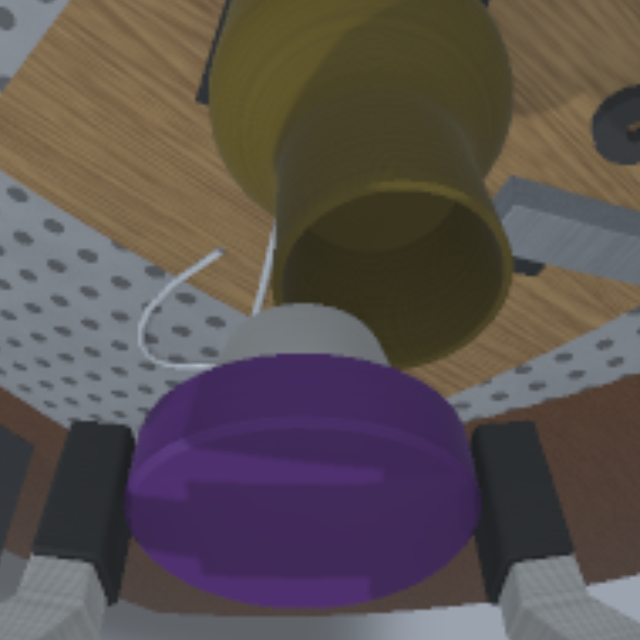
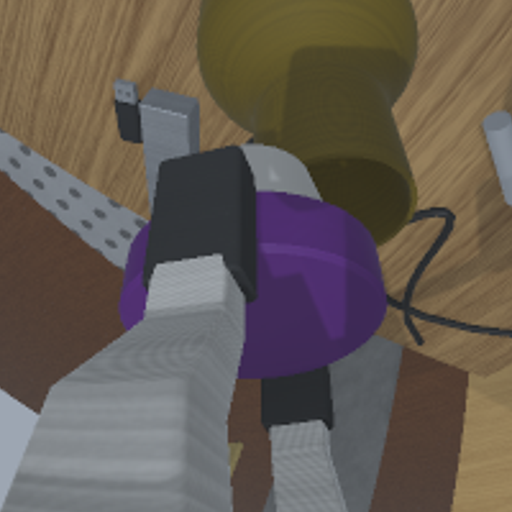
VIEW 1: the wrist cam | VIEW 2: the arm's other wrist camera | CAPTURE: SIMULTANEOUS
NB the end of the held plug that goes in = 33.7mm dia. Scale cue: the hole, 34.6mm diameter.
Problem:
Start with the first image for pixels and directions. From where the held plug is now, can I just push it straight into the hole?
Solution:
Not yet. Move the held plug 15.4 mm right and 15.0 mm toward the camera. Then guide it straight in.
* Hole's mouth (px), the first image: x=394, y=285
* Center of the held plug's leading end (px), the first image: x=302, y=362
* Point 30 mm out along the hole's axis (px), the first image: x=418, y=429
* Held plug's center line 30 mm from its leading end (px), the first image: x=302, y=507
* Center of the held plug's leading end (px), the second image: x=251, y=188
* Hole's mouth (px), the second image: x=337, y=211
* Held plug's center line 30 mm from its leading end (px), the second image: x=253, y=305
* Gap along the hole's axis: 0.2 mm
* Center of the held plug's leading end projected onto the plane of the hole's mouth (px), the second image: x=251, y=188
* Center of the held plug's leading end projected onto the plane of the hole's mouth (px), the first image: x=302, y=361
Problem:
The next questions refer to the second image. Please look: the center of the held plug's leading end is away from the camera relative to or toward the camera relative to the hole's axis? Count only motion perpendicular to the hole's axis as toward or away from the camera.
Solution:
Toward
